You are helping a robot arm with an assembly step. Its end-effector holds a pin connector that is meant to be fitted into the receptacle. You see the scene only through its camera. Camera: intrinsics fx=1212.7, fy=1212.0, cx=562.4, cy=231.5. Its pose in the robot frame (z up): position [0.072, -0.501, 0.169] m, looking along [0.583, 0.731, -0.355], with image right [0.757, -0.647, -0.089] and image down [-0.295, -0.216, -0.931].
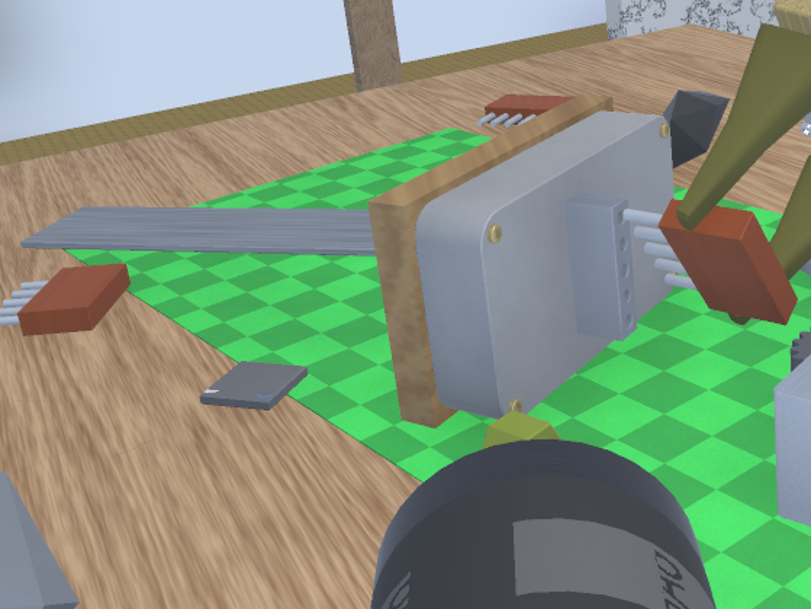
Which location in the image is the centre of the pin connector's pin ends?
x=647, y=247
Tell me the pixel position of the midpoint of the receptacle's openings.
x=625, y=270
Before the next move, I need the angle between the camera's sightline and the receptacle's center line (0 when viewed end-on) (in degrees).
62°
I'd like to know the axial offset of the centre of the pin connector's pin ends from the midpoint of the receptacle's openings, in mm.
4.8 mm
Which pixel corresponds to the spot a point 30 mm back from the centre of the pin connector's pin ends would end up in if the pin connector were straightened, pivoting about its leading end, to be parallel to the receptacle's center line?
x=744, y=261
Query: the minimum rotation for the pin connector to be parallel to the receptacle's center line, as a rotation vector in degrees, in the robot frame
[0, 0, 6]
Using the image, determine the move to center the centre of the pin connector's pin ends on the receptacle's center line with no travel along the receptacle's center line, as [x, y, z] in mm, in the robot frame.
[-4.9, -1.5, -5.7]
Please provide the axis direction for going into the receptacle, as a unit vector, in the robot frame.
[-0.30, 0.95, 0.00]
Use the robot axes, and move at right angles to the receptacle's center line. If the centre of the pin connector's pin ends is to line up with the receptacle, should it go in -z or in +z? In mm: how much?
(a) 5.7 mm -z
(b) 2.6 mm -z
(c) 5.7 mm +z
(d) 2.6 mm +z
a
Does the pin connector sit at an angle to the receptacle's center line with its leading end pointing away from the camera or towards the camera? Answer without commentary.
away
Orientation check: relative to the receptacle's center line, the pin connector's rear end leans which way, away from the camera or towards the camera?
towards
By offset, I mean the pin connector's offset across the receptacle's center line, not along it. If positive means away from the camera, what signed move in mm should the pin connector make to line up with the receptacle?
-2.2 mm
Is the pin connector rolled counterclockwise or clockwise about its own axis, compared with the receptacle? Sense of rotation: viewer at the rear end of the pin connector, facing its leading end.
counterclockwise
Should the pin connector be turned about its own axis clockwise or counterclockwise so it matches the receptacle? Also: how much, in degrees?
clockwise, 34°
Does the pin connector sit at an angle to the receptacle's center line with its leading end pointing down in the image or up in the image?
up
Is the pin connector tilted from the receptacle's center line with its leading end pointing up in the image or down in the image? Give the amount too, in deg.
up, 2°
